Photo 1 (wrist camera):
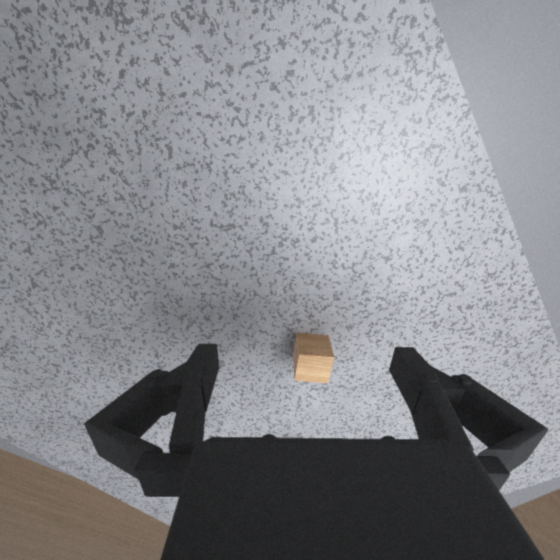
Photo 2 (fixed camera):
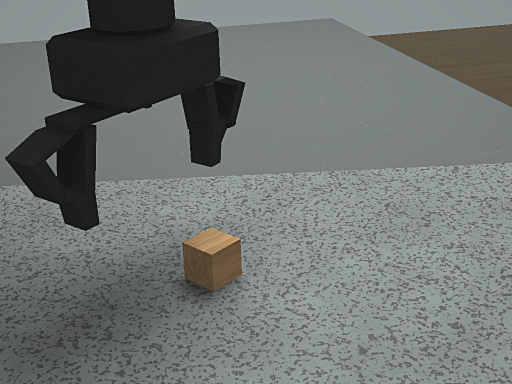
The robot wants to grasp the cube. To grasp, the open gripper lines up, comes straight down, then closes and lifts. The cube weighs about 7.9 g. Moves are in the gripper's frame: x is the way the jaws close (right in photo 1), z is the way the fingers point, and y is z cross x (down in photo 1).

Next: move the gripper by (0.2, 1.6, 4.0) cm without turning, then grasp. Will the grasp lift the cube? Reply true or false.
false

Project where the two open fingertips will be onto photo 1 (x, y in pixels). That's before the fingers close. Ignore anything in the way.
(234, 334) and (366, 336)

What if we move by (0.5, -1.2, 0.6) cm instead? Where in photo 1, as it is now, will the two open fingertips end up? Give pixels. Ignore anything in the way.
(229, 330) and (401, 333)

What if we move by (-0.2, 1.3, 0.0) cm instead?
(217, 374) and (383, 376)
